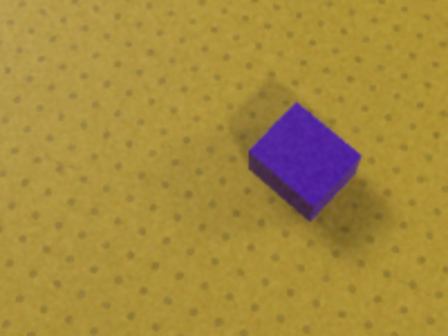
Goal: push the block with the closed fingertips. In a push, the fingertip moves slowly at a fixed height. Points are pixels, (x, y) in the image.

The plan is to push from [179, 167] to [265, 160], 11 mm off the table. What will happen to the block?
It slides, and turns clockwise by about 10° (seen from above).
